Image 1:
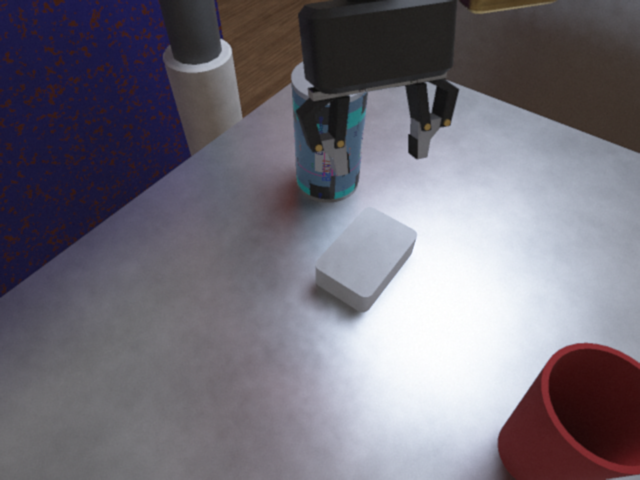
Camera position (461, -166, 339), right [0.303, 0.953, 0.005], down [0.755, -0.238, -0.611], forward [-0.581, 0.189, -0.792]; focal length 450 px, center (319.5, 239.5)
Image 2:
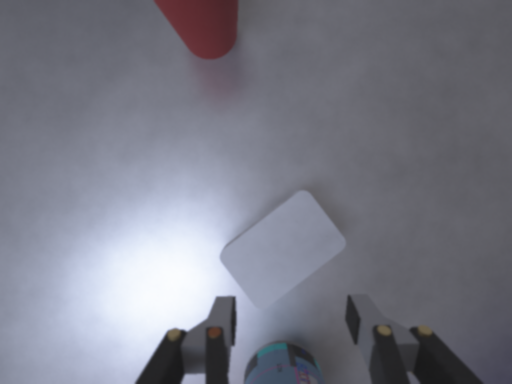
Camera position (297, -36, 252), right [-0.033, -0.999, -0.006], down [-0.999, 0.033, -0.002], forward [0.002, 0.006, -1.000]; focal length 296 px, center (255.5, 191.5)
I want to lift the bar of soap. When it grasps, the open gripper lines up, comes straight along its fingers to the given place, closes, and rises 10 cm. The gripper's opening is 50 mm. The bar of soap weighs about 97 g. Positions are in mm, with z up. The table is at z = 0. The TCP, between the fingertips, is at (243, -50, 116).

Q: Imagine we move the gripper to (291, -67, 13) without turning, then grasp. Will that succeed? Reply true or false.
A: false

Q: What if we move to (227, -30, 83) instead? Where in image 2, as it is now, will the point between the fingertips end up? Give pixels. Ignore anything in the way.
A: (251, 314)

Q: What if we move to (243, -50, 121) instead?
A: (292, 311)

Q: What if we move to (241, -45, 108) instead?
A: (279, 306)
